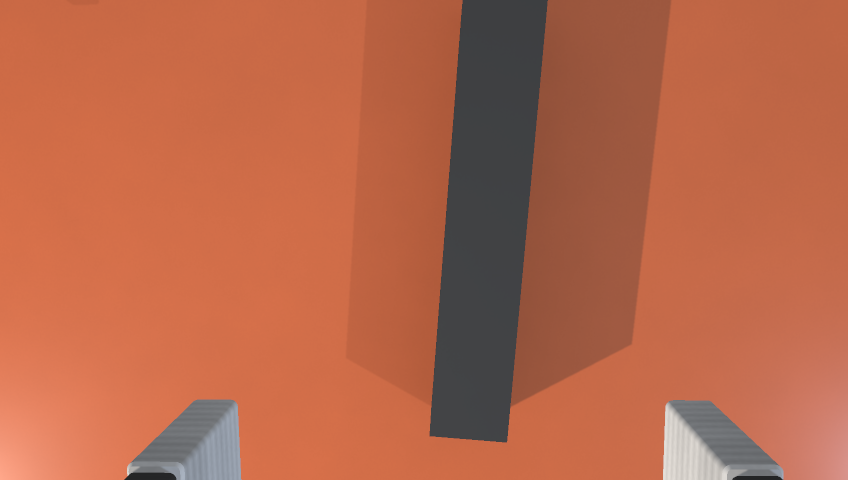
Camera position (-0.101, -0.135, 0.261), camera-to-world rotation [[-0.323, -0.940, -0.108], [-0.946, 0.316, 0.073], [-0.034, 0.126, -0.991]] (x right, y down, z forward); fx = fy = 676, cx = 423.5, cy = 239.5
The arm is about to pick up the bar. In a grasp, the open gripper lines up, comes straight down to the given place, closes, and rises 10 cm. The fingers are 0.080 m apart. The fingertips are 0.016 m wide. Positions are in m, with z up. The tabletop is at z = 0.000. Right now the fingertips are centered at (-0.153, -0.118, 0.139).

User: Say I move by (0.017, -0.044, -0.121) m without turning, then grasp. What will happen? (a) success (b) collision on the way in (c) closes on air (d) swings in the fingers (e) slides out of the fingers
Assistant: a

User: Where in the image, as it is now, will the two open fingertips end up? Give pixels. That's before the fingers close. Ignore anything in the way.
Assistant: (438, 223) and (662, 222)
